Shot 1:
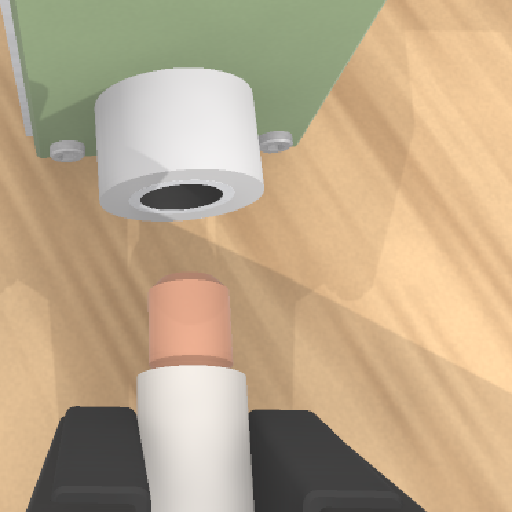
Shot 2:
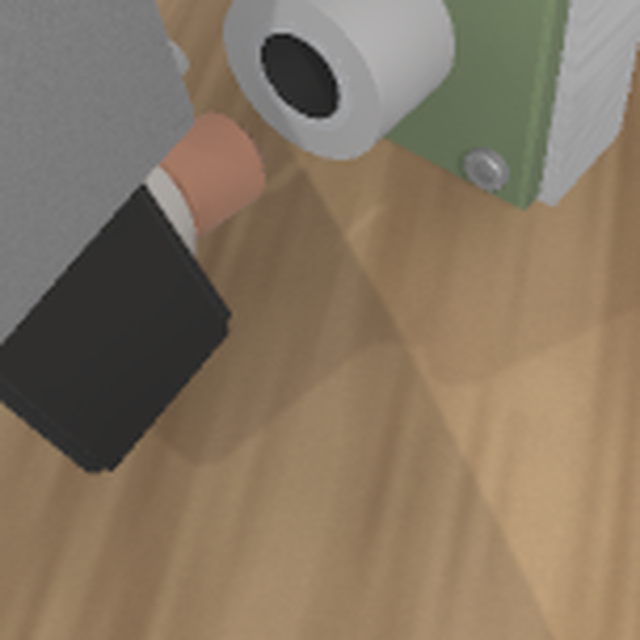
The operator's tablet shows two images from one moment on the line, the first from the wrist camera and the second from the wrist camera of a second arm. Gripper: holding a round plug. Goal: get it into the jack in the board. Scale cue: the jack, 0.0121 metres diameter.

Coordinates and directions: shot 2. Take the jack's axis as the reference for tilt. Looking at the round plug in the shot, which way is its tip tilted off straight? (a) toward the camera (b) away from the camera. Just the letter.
b
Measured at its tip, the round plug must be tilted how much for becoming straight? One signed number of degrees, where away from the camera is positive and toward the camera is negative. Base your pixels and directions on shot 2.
-3°
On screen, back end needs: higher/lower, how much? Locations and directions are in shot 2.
Lower, 7°
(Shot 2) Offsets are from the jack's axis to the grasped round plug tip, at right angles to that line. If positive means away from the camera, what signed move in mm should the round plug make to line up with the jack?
-2.3 mm
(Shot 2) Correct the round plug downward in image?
No
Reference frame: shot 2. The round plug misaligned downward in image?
Yes
